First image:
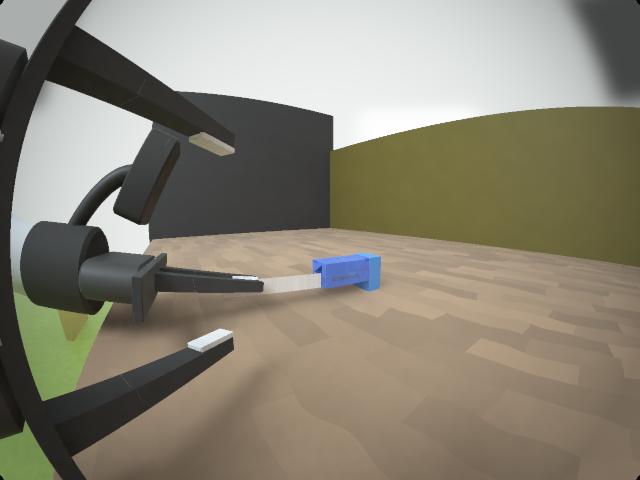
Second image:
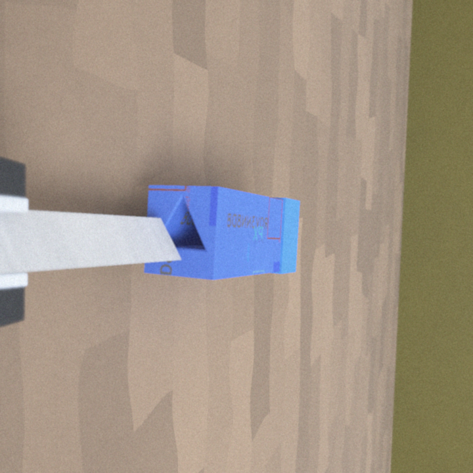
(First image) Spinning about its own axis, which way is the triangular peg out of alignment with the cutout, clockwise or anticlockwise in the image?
It's out anticlockwise.
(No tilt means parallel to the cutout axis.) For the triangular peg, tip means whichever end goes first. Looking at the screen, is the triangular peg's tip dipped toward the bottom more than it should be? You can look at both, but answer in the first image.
Yes
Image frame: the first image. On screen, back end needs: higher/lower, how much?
Lower, 2°
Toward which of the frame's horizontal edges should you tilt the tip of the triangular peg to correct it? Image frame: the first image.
Toward the top edge
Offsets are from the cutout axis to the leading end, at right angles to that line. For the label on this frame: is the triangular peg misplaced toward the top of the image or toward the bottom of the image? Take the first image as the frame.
Bottom
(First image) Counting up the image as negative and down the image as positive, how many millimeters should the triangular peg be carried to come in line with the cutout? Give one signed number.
-5.2 mm
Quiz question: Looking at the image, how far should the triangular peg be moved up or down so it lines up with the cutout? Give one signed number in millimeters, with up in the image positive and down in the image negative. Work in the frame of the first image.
+5.2 mm
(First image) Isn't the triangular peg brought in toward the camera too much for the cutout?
Yes
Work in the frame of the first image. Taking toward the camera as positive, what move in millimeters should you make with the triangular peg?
-2.7 mm
